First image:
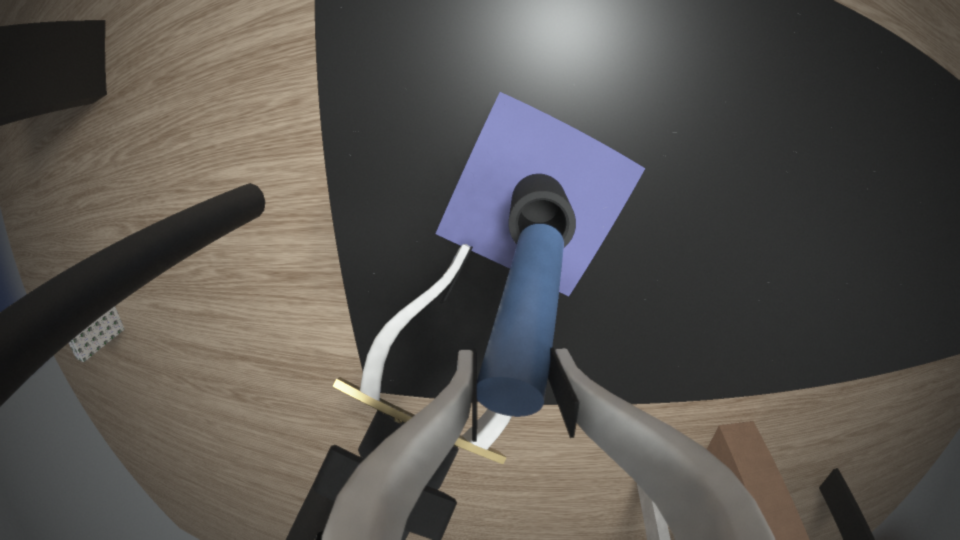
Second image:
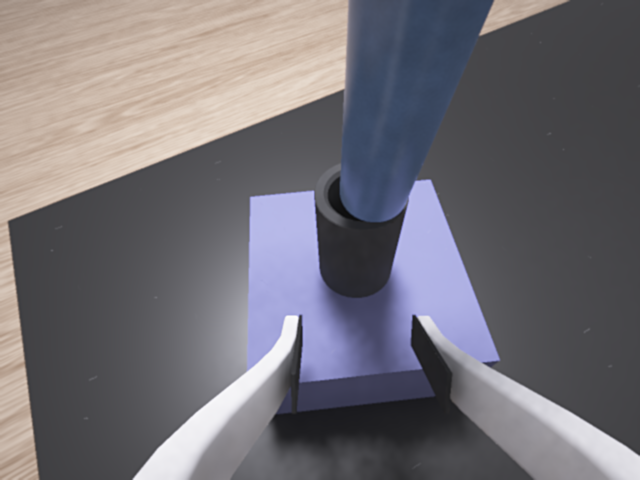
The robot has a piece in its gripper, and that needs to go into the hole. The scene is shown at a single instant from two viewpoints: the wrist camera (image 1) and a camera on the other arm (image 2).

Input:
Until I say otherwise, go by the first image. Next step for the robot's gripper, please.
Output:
Tilt the piece's rear end 9.5° right and 11.6° towards the camera, pivoting on its tip. Shift the piece 2 mm right and 9 mm towards the camera. Then slide it straight in.
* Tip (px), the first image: [541, 243]
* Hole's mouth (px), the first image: [542, 224]
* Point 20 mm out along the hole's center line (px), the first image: [544, 235]
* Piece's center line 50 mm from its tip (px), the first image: [530, 300]
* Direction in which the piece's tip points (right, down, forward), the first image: [0.24, -0.60, 0.76]
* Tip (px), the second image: [373, 191]
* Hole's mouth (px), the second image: [361, 192]
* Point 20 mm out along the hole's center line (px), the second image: [364, 156]
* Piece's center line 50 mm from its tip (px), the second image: [394, 101]
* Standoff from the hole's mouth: 9 mm
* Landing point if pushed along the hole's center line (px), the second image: [371, 206]
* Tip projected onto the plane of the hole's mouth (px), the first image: [540, 238]
